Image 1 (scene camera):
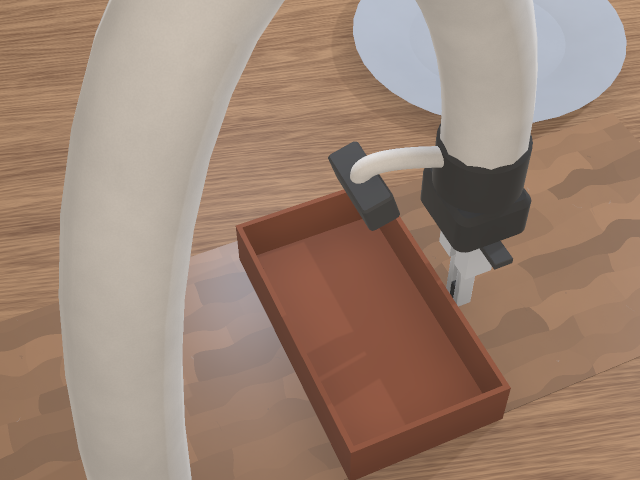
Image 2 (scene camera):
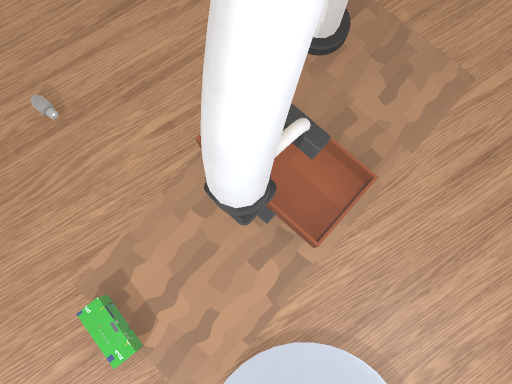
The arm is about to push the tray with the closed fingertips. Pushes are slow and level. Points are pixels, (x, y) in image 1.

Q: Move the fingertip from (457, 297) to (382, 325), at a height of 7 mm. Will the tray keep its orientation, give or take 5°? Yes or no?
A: Yes
